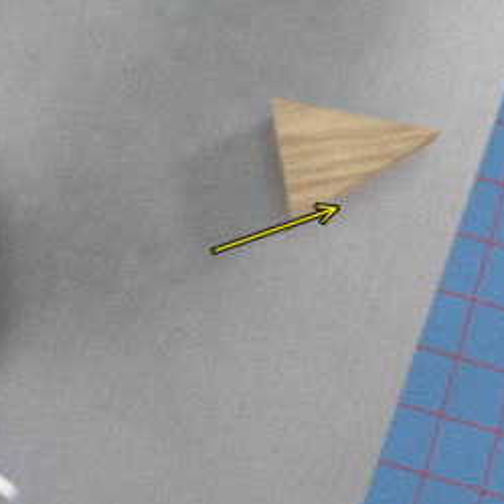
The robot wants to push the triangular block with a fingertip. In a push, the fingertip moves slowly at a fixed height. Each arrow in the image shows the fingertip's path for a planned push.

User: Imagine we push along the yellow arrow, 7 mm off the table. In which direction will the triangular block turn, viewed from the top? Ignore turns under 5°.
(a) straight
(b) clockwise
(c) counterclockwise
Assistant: c
